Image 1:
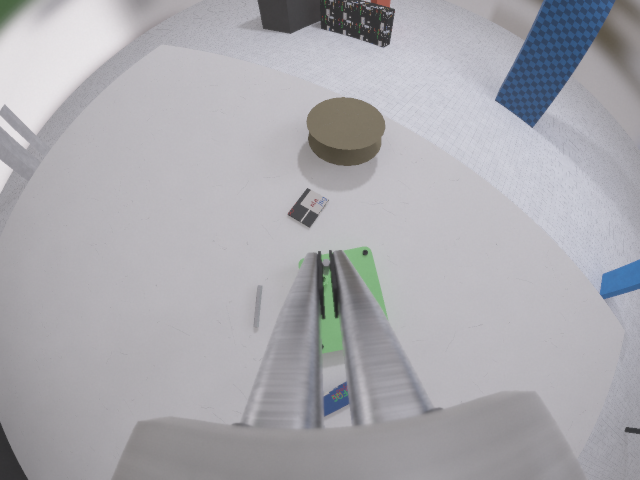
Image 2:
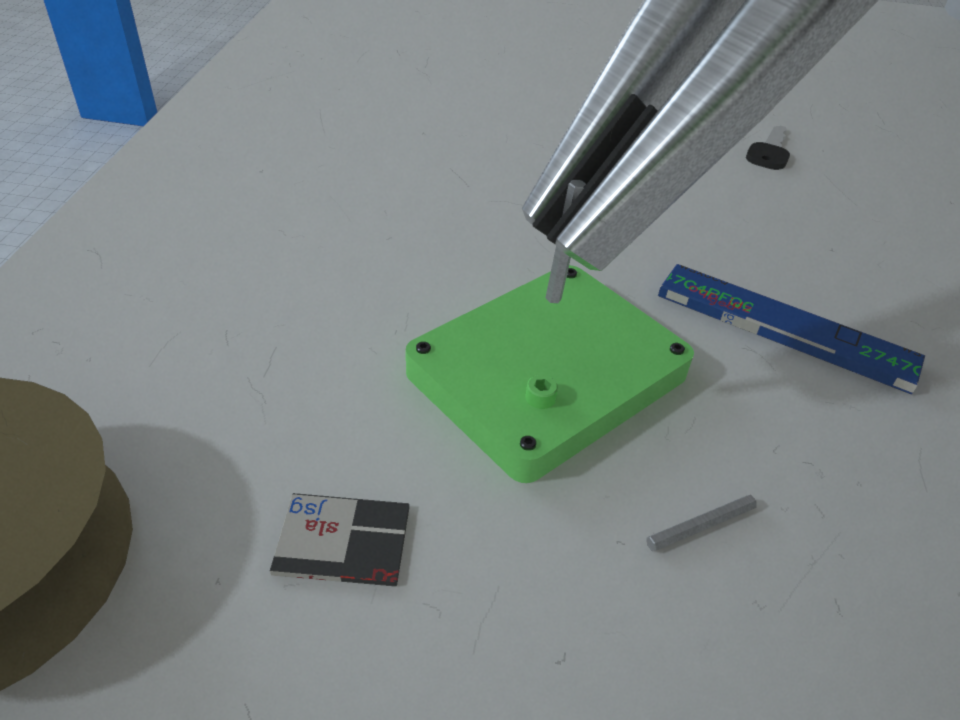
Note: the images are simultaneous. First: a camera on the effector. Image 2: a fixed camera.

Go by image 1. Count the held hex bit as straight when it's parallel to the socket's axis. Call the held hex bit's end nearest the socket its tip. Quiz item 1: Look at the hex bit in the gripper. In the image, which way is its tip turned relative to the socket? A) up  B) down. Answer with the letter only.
A
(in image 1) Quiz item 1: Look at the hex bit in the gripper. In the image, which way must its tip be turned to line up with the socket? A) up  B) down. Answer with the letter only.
B
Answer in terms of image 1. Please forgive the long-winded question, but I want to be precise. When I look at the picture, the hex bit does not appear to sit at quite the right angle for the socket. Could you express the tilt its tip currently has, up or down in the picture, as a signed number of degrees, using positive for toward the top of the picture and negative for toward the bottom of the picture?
+4°
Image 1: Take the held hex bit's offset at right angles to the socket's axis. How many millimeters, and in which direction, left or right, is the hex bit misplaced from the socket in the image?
3 mm, right
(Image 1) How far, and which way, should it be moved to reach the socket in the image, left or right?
3 mm left
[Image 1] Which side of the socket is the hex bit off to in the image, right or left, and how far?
Right, 3 mm
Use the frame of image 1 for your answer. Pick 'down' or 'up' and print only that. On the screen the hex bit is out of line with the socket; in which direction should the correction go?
up
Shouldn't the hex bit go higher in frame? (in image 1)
Yes
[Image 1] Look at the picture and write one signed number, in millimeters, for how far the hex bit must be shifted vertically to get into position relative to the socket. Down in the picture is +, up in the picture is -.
-1 mm
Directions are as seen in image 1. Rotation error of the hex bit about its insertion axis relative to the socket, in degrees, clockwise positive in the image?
+7
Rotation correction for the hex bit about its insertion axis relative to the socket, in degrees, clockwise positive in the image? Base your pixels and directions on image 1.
-7
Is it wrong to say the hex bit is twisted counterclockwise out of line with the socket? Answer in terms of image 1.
Yes
